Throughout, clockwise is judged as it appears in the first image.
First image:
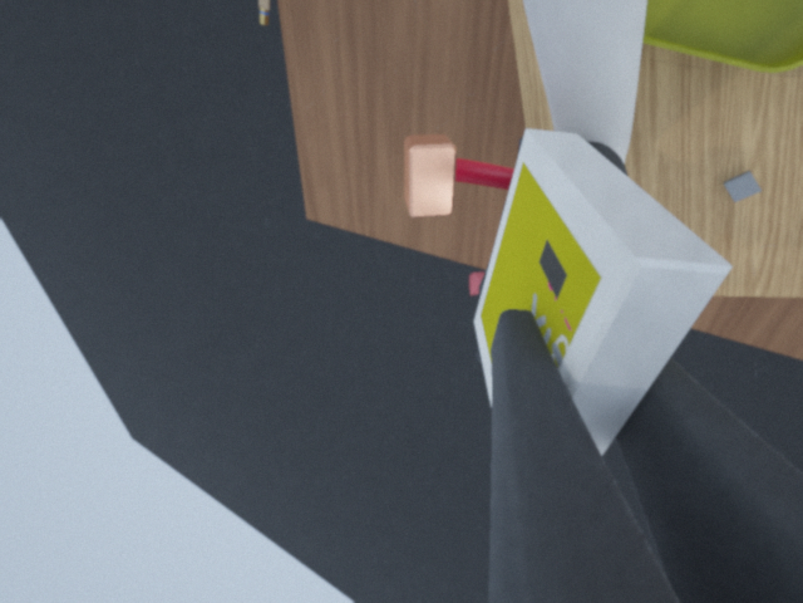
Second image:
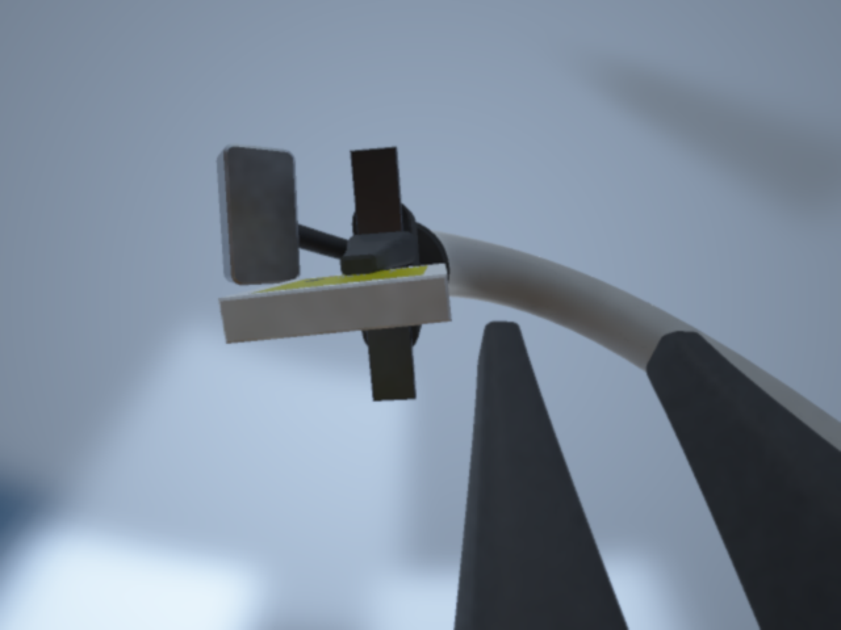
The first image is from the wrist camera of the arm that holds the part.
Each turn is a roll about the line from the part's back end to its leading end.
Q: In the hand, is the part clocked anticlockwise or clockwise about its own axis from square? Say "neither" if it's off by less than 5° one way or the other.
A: neither
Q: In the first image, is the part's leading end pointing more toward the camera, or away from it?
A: Away
